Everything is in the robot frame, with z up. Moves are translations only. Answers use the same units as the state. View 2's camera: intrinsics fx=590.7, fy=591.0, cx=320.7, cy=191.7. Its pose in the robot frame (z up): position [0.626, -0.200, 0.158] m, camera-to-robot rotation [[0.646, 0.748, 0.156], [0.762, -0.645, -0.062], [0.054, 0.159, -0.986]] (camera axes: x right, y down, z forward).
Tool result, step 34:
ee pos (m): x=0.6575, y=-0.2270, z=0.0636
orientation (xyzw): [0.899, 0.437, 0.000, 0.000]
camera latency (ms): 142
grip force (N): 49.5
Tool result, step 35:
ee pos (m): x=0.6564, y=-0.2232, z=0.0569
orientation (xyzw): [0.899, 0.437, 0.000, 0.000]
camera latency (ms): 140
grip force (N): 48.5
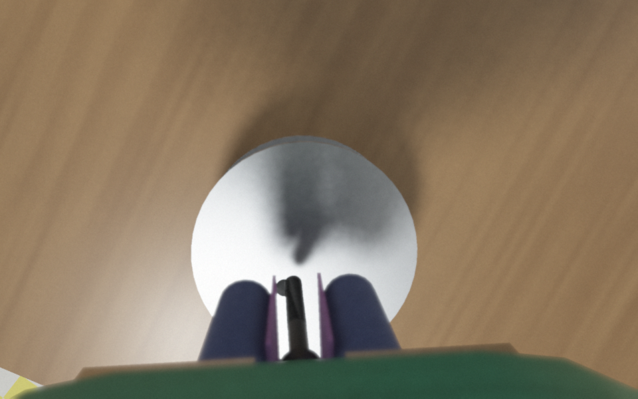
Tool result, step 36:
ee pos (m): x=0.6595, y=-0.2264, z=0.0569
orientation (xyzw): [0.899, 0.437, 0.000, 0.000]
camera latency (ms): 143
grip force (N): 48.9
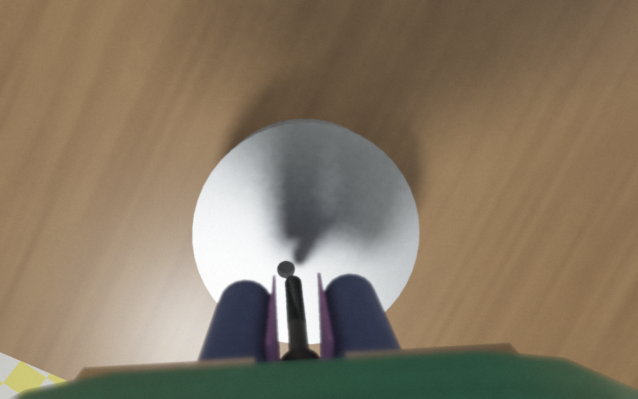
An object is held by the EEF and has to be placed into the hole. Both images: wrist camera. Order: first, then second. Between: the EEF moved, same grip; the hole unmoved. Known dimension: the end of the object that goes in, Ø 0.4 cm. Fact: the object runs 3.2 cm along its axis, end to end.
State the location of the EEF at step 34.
x=0.6575, y=-0.2270, z=0.0636

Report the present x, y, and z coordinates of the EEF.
x=0.6595, y=-0.2264, z=0.0569

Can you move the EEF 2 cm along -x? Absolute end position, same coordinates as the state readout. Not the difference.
x=0.6395, y=-0.2264, z=0.0569

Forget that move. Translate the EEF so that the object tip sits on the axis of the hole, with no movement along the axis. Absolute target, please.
x=0.6578, y=-0.2271, z=0.0569
